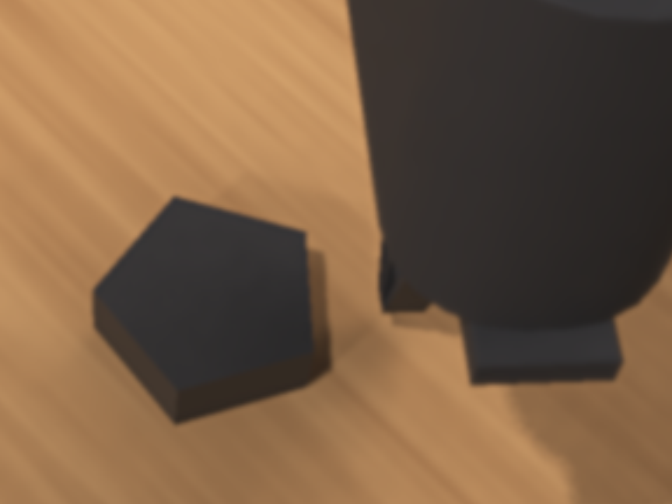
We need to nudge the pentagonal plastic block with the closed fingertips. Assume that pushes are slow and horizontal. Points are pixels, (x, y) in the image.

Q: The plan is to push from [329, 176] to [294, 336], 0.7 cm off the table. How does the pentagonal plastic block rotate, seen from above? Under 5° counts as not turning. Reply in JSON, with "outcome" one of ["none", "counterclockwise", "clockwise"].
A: {"outcome": "clockwise"}
